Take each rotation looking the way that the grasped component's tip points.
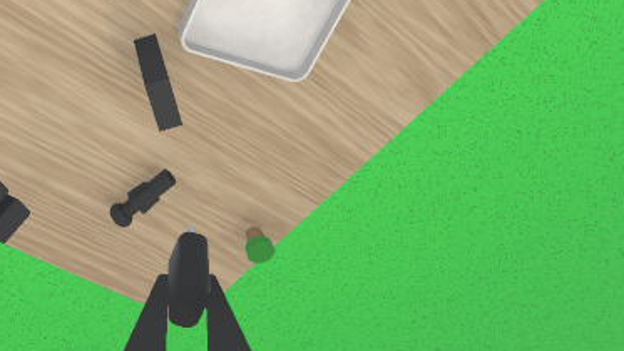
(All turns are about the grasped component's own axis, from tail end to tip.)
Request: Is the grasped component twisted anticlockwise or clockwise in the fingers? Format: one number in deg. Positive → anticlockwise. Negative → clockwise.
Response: -19

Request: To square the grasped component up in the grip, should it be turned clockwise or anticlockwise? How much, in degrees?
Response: 19 deg anticlockwise

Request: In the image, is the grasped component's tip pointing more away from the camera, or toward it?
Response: away
